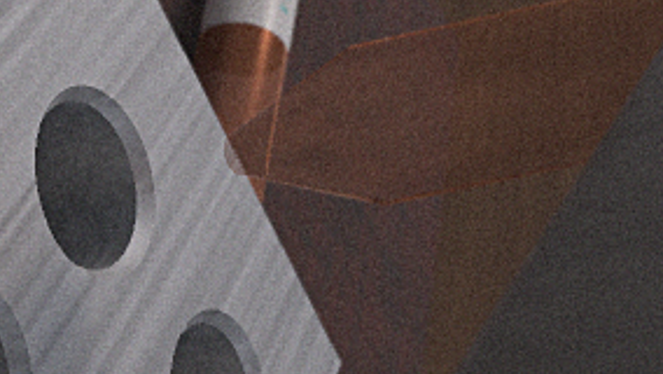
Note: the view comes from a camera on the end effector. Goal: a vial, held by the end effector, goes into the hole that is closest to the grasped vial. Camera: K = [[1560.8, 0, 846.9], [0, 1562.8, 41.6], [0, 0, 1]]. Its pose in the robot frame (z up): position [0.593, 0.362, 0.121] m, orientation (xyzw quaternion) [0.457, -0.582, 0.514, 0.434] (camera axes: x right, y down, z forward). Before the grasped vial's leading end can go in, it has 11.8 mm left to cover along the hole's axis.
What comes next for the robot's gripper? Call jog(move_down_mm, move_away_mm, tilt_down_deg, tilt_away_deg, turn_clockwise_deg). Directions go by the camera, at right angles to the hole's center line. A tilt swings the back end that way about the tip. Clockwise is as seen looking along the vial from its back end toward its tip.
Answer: jog(0.0, 0.1, 0, 0, 0)
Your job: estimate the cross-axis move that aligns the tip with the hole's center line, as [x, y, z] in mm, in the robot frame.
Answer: [0.0, -0.1, 0.0]
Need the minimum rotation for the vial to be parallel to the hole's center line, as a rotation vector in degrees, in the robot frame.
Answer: [0, 0, 0]
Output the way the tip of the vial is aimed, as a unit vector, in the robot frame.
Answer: [-0.01, 0.00, -1.00]
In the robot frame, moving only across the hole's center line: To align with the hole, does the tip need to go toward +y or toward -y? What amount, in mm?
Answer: -y, 0.1 mm
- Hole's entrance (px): (98, 182)
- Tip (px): (234, 154)
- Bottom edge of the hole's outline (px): (116, 266)
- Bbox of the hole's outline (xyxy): [43, 98, 148, 267]
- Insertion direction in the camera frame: [-0.97, 0.20, 0.10]
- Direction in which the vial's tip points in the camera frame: [-0.97, 0.21, 0.10]
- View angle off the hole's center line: 58.5°
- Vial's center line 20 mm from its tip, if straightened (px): (473, 104)
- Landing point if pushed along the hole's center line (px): (97, 182)
